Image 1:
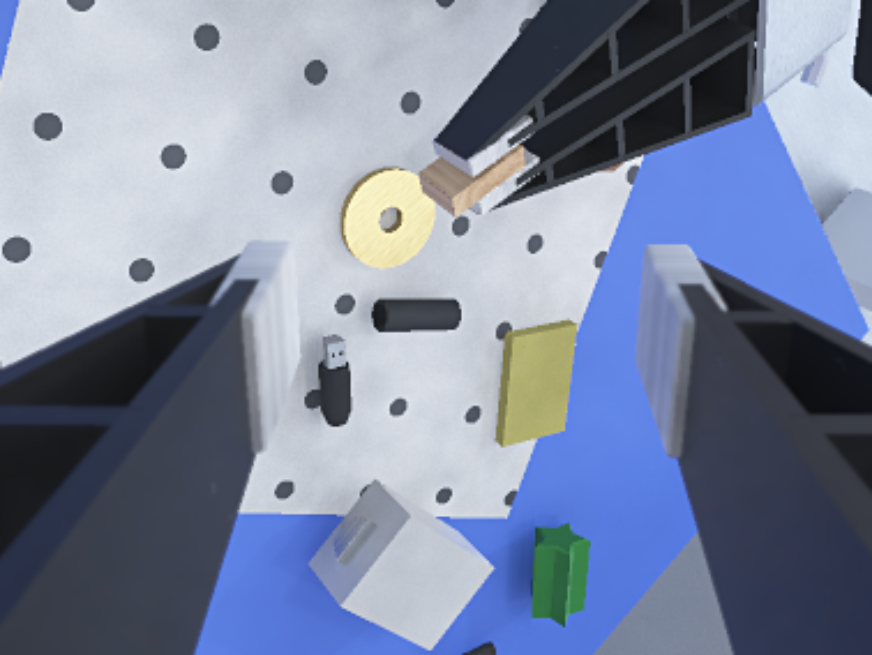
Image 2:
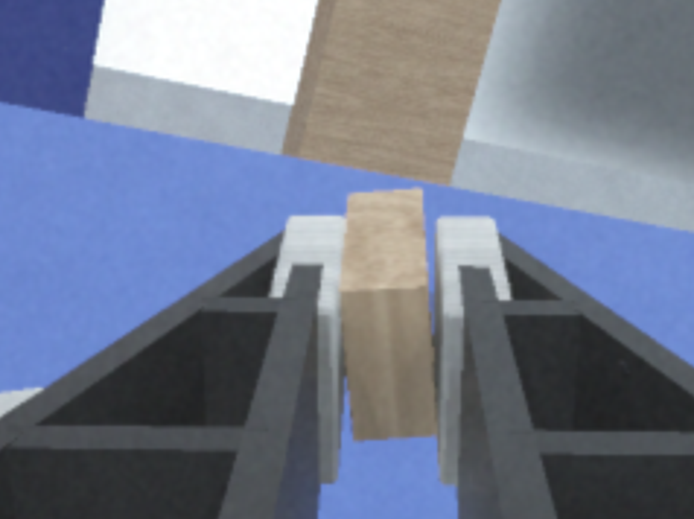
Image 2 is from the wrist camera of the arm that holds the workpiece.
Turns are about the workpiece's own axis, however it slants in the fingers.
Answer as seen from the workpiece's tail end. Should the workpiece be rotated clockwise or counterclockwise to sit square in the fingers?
clockwise
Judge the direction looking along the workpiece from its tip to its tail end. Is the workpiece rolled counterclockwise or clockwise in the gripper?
clockwise
